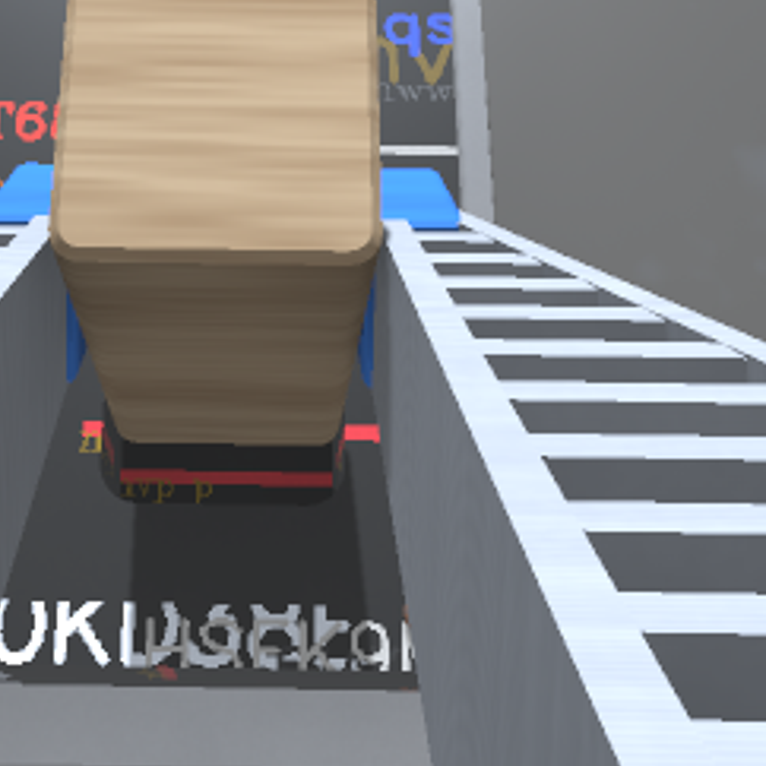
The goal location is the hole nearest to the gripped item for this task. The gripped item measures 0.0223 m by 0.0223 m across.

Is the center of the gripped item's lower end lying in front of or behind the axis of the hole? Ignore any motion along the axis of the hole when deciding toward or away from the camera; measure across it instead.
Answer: behind
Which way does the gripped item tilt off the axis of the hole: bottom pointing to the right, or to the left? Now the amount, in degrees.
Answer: 0 degrees
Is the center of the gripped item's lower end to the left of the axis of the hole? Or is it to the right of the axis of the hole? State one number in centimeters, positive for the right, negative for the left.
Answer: +0.08
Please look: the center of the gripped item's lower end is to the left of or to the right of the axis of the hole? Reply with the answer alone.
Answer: right
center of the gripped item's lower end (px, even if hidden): (229, 335)
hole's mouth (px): (224, 381)
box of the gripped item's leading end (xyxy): [122, 238, 331, 439]
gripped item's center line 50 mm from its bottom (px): (219, 130)
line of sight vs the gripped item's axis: 17 degrees
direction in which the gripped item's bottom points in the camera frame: [0.00, 0.45, 0.89]
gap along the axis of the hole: 1.18 cm
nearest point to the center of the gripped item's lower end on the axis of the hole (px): (222, 351)
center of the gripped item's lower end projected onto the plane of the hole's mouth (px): (231, 367)
